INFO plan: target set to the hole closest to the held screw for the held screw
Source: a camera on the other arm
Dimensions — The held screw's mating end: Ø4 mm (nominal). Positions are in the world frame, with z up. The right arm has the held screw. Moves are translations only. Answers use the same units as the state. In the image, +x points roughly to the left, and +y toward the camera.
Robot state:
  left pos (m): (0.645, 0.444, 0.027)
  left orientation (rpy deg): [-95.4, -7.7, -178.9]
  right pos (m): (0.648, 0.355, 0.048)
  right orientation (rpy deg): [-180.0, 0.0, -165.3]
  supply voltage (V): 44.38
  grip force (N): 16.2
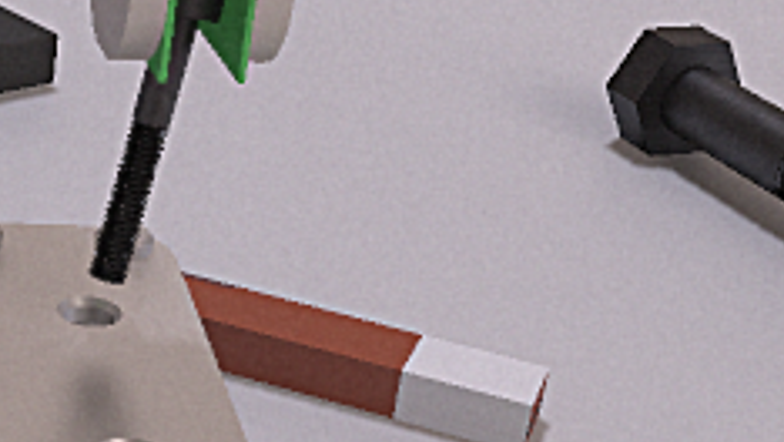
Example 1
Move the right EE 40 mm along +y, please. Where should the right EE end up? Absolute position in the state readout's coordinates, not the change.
(0.648, 0.395, 0.048)
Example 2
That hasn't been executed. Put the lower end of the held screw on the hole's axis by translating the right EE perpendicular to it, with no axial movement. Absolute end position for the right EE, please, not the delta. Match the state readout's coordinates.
(0.649, 0.351, 0.048)
